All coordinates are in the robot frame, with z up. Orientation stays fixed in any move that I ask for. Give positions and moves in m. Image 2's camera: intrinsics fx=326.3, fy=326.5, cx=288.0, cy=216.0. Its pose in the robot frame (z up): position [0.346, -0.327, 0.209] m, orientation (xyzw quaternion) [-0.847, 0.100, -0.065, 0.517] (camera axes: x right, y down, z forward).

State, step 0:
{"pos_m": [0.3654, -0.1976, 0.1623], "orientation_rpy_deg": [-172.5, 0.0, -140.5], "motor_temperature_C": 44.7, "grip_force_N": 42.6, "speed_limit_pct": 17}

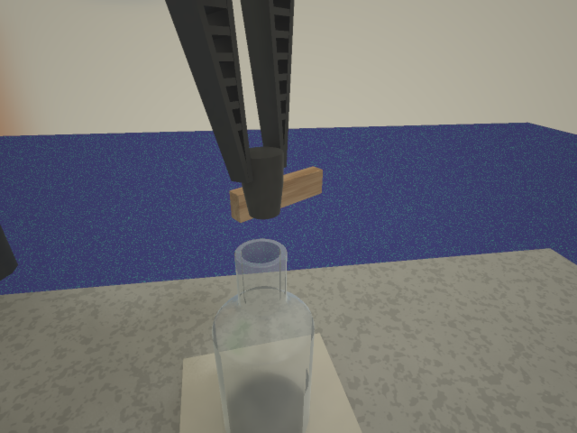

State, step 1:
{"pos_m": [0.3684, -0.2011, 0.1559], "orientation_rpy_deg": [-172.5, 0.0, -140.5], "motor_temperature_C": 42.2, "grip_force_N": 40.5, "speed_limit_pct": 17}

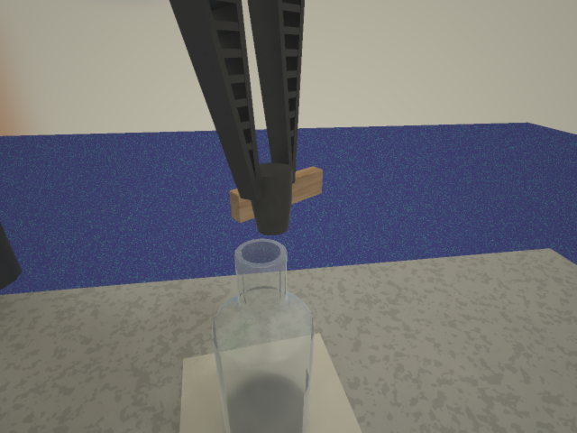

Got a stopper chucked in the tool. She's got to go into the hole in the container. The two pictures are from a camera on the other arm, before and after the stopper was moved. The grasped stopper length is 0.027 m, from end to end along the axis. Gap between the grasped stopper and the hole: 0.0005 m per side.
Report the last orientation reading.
[-172.5, 0.0, -140.5]

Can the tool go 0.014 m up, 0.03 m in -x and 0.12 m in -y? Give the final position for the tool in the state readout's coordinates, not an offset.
[0.3384, -0.3211, 0.1699]

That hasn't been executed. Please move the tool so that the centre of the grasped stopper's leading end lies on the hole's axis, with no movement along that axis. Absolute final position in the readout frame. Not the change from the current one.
[0.3629, -0.1986, 0.1559]
